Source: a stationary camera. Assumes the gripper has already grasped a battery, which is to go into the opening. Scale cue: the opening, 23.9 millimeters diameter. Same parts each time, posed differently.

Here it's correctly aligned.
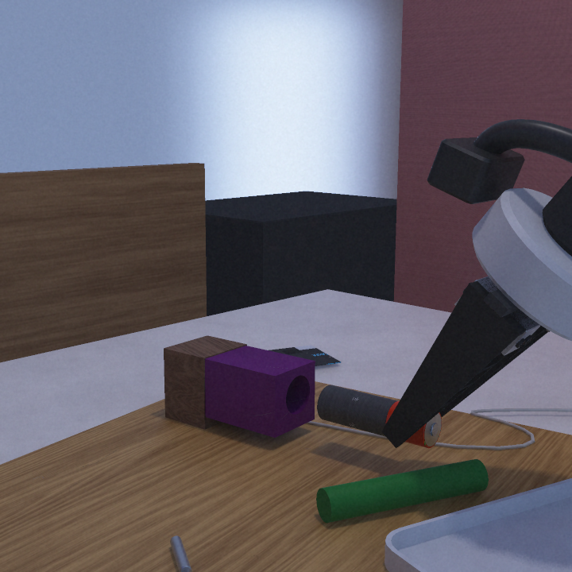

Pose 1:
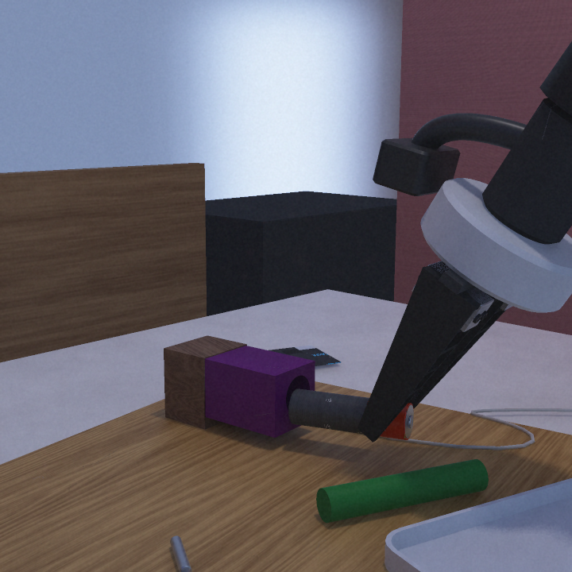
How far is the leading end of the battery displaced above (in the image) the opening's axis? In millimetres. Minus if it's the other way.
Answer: -7.1
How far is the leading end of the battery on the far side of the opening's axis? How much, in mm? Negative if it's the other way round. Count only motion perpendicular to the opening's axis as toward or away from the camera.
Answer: -5.1
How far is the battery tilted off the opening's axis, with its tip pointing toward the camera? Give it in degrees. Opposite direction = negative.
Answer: +13
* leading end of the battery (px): (294, 406)

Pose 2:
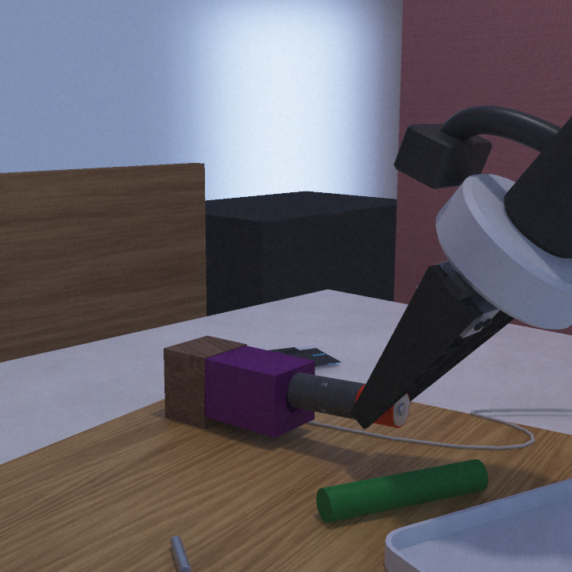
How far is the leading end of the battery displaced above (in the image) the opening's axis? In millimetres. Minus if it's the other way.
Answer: +2.7
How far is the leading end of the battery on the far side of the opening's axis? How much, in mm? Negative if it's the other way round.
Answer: -6.2
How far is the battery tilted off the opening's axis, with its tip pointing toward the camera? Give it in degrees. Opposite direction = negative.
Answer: +1
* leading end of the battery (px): (297, 389)

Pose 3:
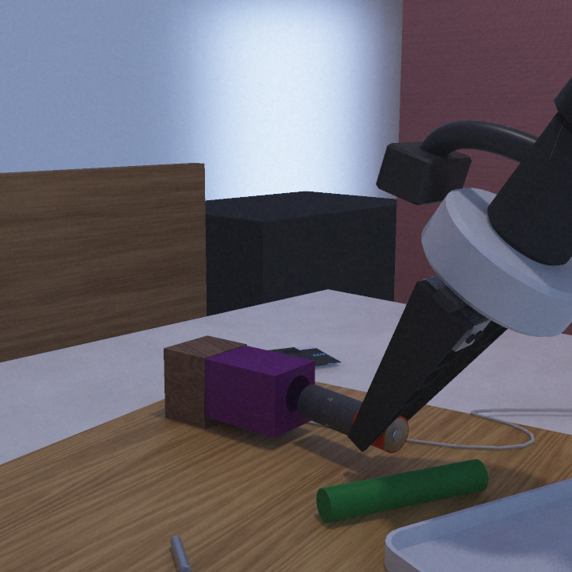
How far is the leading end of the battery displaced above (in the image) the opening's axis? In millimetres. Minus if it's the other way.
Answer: -1.8
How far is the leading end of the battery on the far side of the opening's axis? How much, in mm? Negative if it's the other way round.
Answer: +5.0
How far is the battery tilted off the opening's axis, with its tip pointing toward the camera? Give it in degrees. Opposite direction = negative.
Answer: -11
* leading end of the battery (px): (309, 401)

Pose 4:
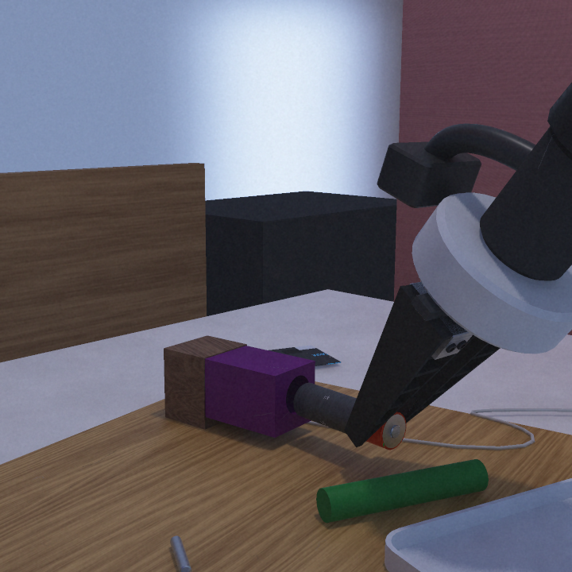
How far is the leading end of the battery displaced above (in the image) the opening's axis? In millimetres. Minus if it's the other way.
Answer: -1.6
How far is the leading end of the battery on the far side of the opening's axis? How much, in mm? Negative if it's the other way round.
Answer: +2.4
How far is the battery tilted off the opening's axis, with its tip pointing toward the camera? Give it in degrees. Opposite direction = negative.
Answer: -9
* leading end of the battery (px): (305, 399)

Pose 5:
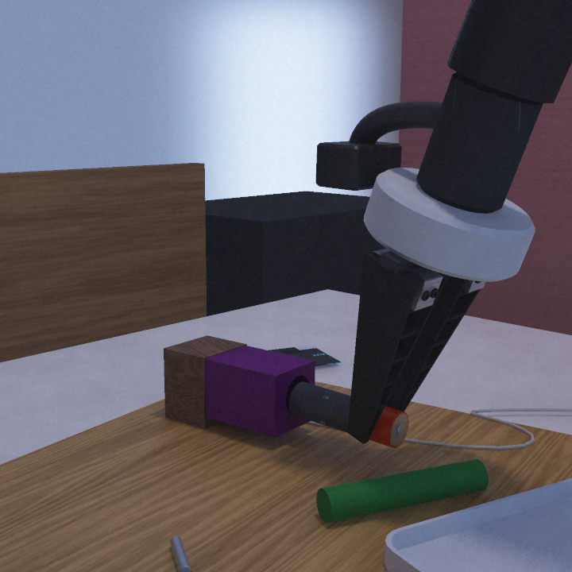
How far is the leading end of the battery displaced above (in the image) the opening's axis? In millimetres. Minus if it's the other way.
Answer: -1.9
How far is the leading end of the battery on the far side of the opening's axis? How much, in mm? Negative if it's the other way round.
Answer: +0.9
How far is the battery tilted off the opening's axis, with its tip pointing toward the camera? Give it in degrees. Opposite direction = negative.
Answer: +1
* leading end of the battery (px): (298, 398)
